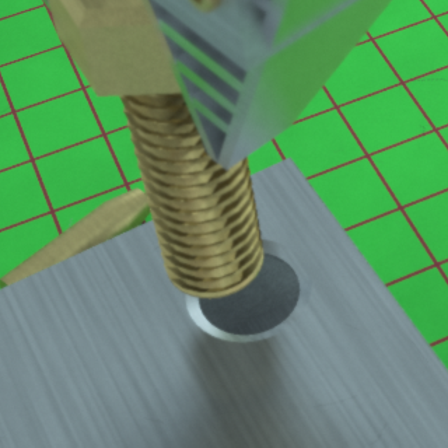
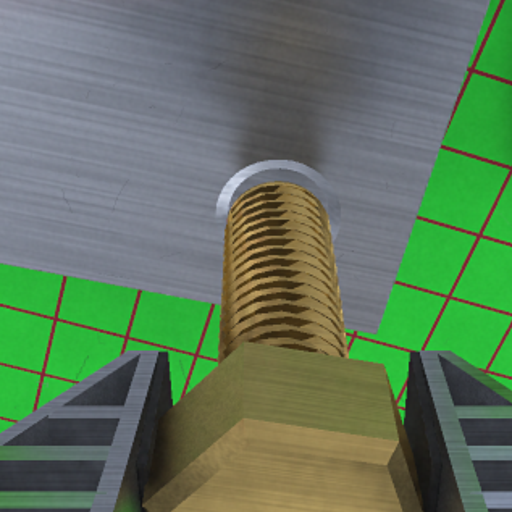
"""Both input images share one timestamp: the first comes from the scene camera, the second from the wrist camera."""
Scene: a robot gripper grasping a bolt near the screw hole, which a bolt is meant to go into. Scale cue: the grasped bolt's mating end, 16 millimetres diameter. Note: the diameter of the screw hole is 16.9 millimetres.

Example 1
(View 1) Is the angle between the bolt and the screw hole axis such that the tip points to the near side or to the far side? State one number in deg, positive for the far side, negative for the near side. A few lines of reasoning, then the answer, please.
If it were straight, the bolt would be seen about 39° from end-on
It's seen about 41° from end-on
Its back end leans 41 - 39 = 2° to the far side, so its tip points to the near side
Answer: -2
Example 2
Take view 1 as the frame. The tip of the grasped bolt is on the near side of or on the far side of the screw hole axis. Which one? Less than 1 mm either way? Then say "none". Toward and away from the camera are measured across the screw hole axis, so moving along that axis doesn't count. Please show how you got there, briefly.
View 1: tip at (215, 261), screw hole at (248, 288)
View 2: tip at (277, 225), screw hole at (278, 217)
Let g be the gap along the axis, d the offset away from view 1's camera, and s the offset to the right in view 1
s ≈ -4.3 mm
In view 1 it looks 5.2 mm out along the axis: 0.6 g + 0.8 d + 0.01 s = 5.2
In view 2 it looks -0.2 mm across the axis (right is positive): 0.88 d - 0.47 s = -0.2
Solving: g = 12.1 mm, d = -2.5 mm
Answer: Near side
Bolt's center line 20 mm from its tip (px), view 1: (196, 173)
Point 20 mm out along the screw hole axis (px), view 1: (233, 211)
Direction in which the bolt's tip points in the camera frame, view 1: [0.06, 0.73, 0.68]
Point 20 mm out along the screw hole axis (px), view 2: (277, 280)
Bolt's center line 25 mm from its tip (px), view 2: (281, 321)
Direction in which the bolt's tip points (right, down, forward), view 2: [-0.03, -0.54, 0.84]
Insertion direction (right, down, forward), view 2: [0.00, -0.52, 0.85]
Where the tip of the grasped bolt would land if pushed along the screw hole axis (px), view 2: (278, 190)
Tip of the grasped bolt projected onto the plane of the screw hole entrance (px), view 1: (225, 306)
